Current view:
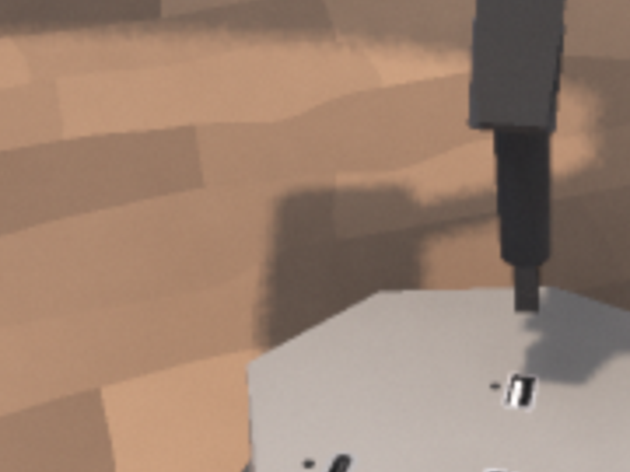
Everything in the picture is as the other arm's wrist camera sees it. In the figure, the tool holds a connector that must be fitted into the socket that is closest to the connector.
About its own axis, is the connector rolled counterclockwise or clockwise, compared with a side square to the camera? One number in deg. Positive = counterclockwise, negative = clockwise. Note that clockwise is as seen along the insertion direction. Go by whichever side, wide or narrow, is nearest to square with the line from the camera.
-3
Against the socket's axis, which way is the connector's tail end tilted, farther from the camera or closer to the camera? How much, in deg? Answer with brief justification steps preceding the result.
If it were straight, the connector would be seen about 65° from end-on
It's seen about 46° from end-on
Its tail end leans 65 - 46 = 19° closer to the camera, so its tip points farther from the camera
=> 19° closer
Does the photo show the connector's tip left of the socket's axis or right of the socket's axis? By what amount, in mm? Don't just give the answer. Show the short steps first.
Tip at x=527, y=291, socket at x=520, y=390
Gap along the axis ≈ 21.5 mm
Pushed straight in, it lands at x=516, y=388
Its miss has a component of 4.6 px left
Scale that way ≈ 5.0 px/mm
Offset = 4.6 / 5.0 = 0.9 mm
=> 0.9 mm left
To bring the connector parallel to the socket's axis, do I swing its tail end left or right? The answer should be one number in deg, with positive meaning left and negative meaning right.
-6
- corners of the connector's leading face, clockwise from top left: x=517, y=270, x=540, y=270, x=539, y=314, x=515, y=314
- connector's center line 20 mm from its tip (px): x=525, y=209
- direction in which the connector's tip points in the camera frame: [0.03, 0.69, 0.72]
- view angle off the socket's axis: 59°
